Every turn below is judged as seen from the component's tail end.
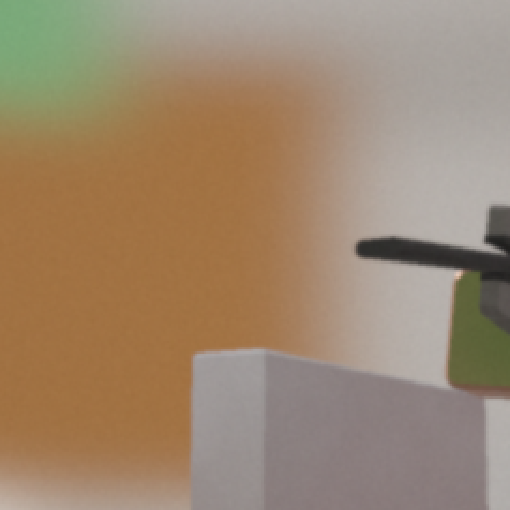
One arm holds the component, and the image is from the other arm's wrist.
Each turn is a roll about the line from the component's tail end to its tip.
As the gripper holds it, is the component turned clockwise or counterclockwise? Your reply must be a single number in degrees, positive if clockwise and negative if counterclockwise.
7

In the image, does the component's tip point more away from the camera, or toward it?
toward

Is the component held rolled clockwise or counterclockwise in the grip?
clockwise
